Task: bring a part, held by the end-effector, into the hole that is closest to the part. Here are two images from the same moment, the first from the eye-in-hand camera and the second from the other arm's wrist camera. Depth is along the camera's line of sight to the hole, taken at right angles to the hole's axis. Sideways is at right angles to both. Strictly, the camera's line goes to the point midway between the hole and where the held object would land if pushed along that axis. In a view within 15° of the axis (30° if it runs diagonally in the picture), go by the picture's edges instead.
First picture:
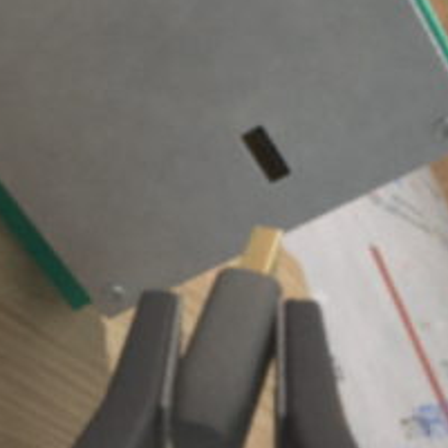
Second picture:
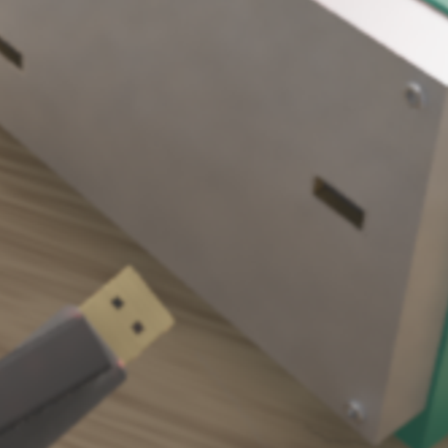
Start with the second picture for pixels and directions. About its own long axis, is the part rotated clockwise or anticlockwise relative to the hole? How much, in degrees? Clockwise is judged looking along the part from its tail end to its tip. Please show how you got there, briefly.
Across its tip, its midline runs from (127, 267) to (172, 323)
Matched to the hole, that would run from (126, 275) to (173, 316)
So it's rolled about 33° clockwise
Answer: Clockwise, 33°
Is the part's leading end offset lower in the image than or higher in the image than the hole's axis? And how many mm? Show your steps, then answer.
Tip at (149, 295), hole at (338, 202)
Gap along the axis ≈ 43.8 mm
Pushed straight in, it lands at (329, 187)
Its miss has a component of 17.8 px toward the top of the picture
Scale that way ≈ 5.52 px/mm
Offset = 17.8 / 5.52 = 3.2 mm
Answer: Higher, 3.2 mm
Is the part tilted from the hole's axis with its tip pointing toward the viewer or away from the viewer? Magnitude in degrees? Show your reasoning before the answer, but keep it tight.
If it were straight, the part would be seen about 61° from end-on
It's seen about 74° from end-on
Its tail end leans 74 - 61 = 13° away from the viewer, so its tip points toward the viewer
Answer: Toward, 13°
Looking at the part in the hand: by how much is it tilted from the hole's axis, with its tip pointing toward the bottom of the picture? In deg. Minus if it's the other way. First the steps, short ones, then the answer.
Tip at (149, 295)
10 mm back along its center line: (105, 333)
If it were straight, that would be at (104, 323)
The difference has a component of 9.8 px toward the bottom of the picture
At about 6.14 px/mm, that's 9.8 / 6.14 = 1.6 mm
Its tail end leans asin(1.6 / 10) = 9° that way, so its tip points toward the top of the picture
Answer: -9
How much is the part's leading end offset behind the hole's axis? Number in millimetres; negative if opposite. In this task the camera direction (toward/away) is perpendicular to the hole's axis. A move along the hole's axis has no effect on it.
0.0
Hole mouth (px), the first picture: (266, 154)
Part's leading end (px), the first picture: (267, 256)
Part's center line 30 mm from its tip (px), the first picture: (217, 391)
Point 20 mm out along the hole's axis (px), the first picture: (265, 202)
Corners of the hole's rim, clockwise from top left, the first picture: (238, 135), (261, 124), (292, 173), (270, 184)
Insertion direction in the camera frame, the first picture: [0.08, -0.46, 0.88]
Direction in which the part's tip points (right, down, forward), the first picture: [0.30, -0.57, 0.77]
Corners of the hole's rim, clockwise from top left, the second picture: (315, 173), (365, 211), (362, 231), (312, 194)
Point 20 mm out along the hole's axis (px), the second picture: (260, 250)
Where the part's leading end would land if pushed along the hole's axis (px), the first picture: (267, 140)
